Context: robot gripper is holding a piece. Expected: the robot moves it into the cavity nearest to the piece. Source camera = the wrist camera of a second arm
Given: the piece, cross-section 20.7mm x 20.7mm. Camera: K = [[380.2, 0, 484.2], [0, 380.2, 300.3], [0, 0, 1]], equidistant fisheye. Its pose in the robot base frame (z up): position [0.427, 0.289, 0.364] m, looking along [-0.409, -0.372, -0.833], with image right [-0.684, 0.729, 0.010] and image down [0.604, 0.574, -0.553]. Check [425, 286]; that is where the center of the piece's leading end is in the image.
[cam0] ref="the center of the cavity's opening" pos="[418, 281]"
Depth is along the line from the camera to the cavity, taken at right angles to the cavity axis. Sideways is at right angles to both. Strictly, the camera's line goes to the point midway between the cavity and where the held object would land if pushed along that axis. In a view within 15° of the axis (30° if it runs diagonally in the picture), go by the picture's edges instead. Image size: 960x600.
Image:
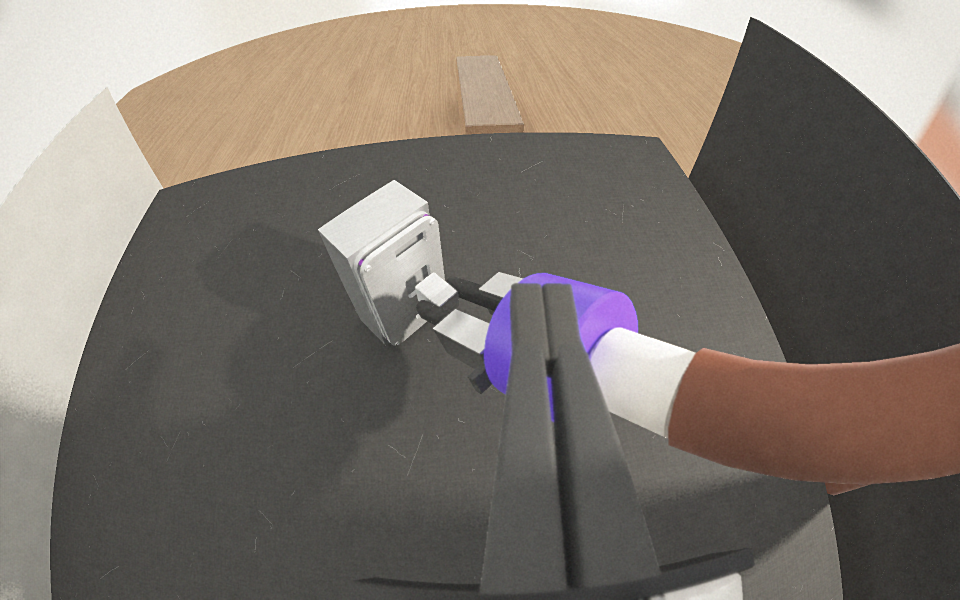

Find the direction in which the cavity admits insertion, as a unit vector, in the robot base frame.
[0.00, -1.00, 0.00]
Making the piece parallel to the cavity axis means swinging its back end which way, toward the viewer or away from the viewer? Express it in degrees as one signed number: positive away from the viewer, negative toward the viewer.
-0.1
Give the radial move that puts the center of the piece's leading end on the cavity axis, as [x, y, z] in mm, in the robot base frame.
[0.0, 0.0, -1.2]
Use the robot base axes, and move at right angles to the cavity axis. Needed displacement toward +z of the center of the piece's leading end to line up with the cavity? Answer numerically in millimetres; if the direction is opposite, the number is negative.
-1
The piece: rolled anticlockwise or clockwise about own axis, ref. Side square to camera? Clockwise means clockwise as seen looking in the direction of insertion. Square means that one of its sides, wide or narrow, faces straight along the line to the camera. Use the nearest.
clockwise
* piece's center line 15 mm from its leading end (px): [438, 296]
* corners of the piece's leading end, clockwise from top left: [415, 286], [433, 271], [435, 286], [418, 300]
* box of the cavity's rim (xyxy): [404, 262, 432, 299]
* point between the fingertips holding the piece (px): [438, 297]
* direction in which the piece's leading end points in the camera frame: [-0.73, -0.57, 0.37]
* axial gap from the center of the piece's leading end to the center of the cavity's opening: 9 mm
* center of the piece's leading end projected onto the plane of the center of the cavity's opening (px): [418, 280]
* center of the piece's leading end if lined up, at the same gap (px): [425, 287]
